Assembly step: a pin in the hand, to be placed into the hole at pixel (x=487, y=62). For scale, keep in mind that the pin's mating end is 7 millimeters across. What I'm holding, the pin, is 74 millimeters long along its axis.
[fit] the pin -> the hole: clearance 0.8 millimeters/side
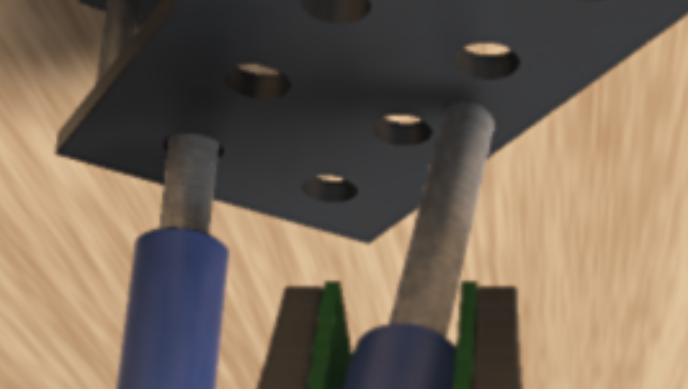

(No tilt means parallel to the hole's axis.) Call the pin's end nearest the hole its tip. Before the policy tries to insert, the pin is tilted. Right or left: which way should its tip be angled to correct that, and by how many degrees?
Left, 8 degrees

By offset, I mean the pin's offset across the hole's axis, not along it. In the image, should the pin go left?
No

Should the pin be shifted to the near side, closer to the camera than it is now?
Yes

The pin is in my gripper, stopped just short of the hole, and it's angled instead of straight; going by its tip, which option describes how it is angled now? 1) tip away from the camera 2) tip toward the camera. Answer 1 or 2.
1

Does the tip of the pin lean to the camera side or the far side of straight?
It leans to the far side, by 20°.

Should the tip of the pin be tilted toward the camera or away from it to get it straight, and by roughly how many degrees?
Toward the camera, 20°
